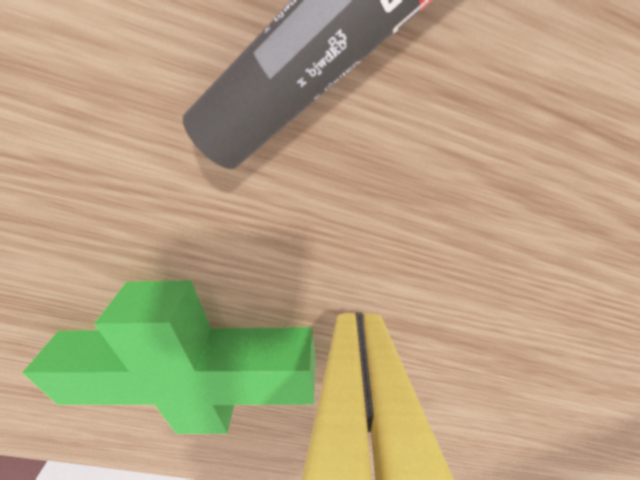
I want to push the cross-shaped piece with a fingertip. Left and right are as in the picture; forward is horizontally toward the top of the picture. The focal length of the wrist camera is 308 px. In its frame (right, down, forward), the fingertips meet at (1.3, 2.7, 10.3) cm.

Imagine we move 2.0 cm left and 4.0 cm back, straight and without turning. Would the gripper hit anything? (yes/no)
yes

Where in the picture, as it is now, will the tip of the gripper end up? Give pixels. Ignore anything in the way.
(302, 382)

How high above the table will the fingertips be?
1.2 cm

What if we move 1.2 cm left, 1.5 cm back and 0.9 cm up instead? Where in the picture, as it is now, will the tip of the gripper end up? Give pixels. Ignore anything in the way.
(322, 369)

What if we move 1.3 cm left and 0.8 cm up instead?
(318, 339)
